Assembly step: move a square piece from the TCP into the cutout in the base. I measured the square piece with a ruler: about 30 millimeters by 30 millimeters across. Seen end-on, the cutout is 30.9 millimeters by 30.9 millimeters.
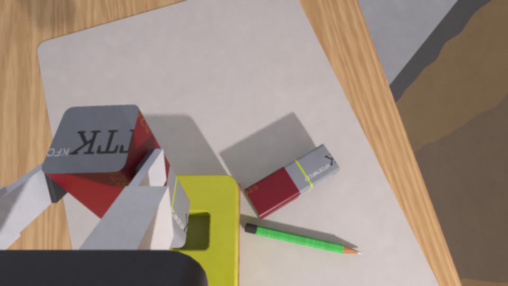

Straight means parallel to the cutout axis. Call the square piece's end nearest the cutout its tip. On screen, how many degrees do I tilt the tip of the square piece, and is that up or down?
15°, up
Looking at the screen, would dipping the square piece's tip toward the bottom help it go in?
No
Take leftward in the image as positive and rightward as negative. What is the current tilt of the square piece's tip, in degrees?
-4°
